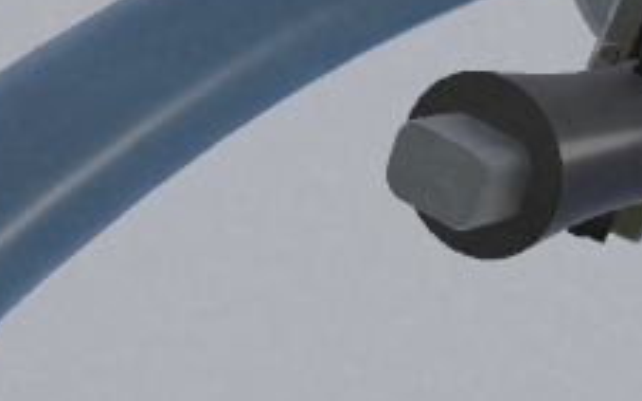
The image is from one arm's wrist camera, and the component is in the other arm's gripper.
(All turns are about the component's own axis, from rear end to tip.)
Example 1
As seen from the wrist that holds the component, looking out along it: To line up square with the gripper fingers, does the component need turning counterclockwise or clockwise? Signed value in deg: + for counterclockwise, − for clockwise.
5.7

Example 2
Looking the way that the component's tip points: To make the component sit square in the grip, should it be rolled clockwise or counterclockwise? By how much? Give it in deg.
Counterclockwise, 5.7°
